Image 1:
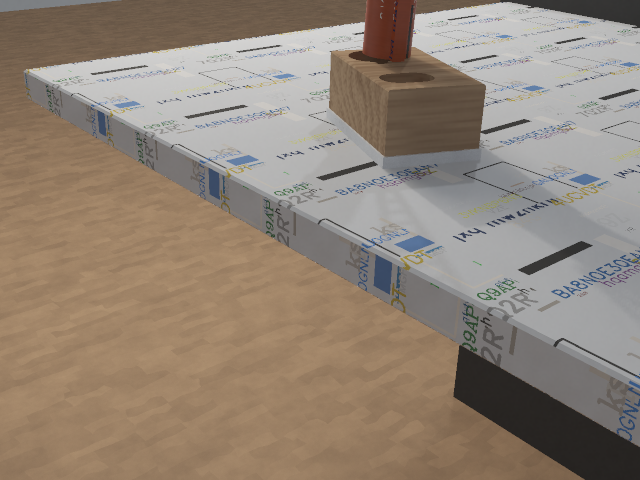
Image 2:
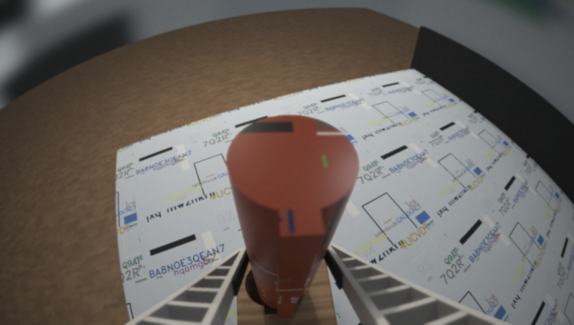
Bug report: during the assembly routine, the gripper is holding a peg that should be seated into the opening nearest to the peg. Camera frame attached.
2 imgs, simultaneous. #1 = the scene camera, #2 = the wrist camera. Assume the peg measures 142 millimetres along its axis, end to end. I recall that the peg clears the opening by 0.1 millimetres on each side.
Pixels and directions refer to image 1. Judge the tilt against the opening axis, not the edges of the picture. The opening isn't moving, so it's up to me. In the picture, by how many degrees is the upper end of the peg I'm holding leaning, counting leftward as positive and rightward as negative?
-2.1°
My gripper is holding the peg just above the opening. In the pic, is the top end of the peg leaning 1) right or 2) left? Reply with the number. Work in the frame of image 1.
1
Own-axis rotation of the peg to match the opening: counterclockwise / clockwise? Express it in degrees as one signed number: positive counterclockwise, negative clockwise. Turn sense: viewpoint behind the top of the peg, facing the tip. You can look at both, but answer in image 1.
1.6
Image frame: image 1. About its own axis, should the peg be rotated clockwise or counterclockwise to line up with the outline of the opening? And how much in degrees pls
1.6 degrees counterclockwise
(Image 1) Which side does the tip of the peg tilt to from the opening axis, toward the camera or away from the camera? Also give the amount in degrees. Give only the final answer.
0.2 degrees away
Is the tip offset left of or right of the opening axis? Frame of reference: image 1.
Right
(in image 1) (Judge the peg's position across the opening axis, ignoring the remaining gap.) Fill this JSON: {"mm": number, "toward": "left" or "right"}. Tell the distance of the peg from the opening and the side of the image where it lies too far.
{"mm": 10.8, "toward": "right"}
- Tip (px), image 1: [386, 53]
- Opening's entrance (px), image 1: [372, 56]
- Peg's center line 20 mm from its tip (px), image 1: [389, 27]
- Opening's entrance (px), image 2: [269, 283]
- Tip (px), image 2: [282, 286]
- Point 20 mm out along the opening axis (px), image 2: [267, 276]
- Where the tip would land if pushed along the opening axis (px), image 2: [282, 287]
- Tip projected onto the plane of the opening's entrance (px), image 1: [386, 56]
